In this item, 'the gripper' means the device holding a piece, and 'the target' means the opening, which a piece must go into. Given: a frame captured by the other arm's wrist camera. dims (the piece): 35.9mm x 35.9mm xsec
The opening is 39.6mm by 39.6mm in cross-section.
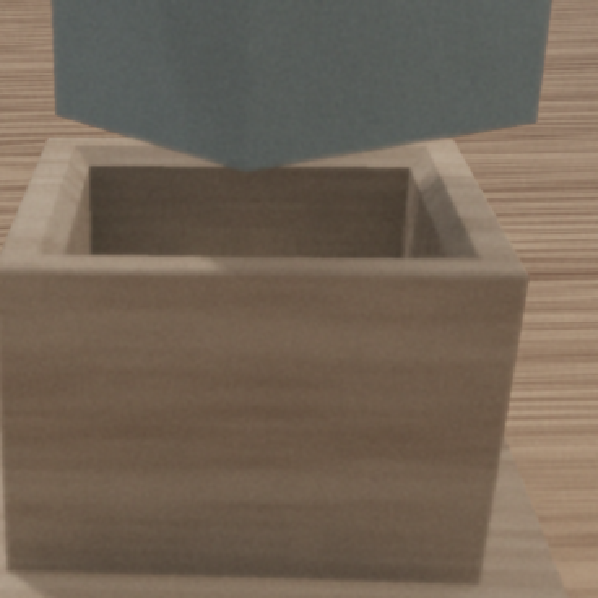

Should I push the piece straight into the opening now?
Not yet. Swing the piece's top 3° nearer to the camera, pivoting on its tip. Roll it 34° clockwise, as seen from its top. Move the piece 3 mm to the left and 4 mm further from the camera. Then guide it straight in.
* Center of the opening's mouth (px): (251,195)
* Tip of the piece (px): (285,119)
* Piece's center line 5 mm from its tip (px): (287,69)
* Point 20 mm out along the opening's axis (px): (261,2)
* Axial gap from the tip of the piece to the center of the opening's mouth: 9 mm
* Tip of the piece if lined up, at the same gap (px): (256,110)
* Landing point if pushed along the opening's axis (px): (280,206)
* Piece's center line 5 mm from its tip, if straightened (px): (288,69)
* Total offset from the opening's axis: 5 mm
